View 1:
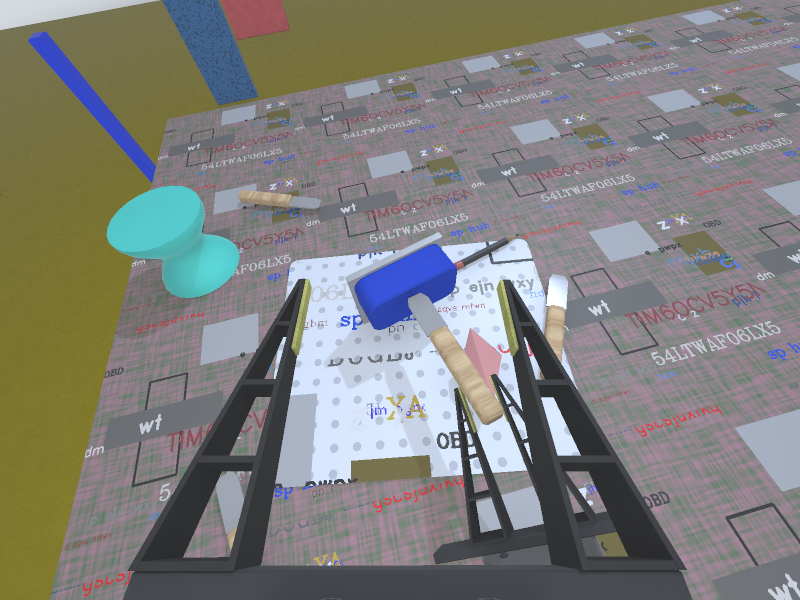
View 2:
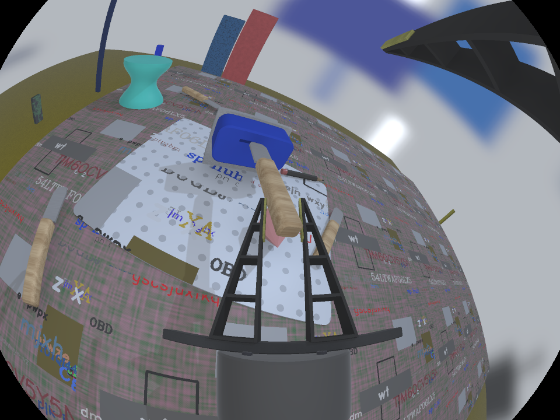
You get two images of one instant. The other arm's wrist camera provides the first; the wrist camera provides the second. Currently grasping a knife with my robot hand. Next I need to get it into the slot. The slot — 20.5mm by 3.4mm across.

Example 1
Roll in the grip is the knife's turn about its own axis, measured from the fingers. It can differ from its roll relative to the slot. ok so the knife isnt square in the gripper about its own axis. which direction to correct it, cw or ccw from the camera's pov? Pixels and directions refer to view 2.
ccw
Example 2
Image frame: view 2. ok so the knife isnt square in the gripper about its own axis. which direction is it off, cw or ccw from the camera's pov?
cw
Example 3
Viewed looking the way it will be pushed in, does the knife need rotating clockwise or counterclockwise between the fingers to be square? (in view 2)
counterclockwise
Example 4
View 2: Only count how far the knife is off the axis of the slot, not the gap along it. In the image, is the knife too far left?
No
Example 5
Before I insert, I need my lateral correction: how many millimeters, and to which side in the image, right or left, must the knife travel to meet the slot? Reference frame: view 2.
8.4 mm, left
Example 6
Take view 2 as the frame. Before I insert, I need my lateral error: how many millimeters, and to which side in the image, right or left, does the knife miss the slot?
8.4 mm, right
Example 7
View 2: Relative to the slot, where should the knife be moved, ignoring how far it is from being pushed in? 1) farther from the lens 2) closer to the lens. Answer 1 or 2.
2
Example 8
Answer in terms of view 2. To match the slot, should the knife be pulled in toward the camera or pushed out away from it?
Pulled in
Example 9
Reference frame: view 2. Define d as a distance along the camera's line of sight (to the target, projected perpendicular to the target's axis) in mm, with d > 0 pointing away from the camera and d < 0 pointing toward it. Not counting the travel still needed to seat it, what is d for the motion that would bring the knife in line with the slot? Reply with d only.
-3.7
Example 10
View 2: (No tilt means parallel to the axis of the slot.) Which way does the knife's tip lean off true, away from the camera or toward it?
Away
